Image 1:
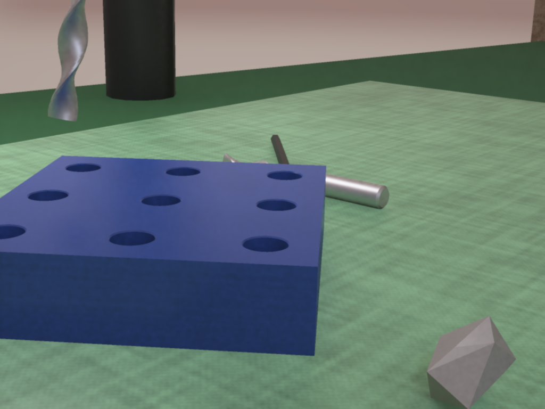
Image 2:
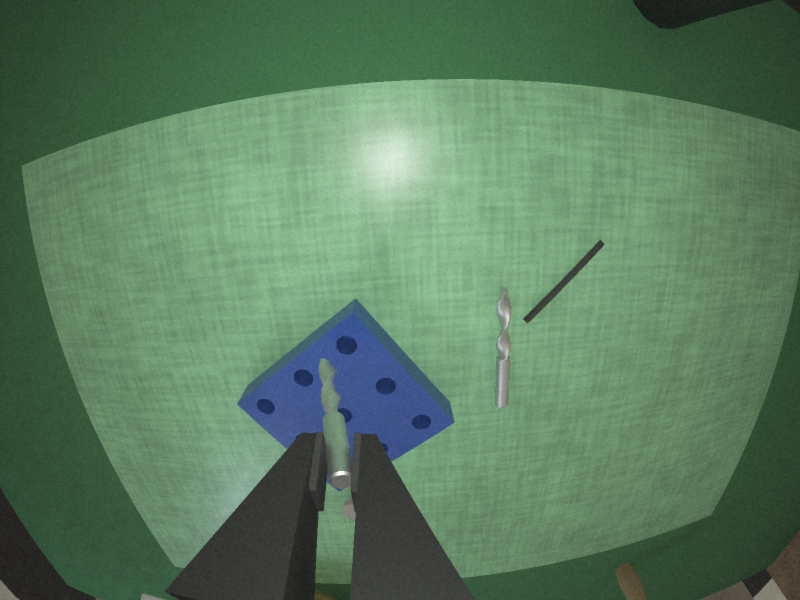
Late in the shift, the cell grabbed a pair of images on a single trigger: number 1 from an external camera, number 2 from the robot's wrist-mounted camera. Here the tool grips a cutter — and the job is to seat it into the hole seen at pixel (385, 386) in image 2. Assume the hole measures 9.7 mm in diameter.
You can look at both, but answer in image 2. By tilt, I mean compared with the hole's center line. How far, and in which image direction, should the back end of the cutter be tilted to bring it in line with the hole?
11° to the left
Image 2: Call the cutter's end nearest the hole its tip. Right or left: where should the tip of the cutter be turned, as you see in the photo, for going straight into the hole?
right
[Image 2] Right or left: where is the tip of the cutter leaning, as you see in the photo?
left
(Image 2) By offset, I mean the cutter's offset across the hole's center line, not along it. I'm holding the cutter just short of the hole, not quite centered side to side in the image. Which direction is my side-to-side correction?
Rightward.
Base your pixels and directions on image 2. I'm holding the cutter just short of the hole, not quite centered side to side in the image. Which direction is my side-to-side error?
Leftward.
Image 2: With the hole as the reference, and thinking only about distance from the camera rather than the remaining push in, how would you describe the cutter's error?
Closer to the camera than the target
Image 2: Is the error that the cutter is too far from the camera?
No
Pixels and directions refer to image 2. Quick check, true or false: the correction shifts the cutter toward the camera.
False
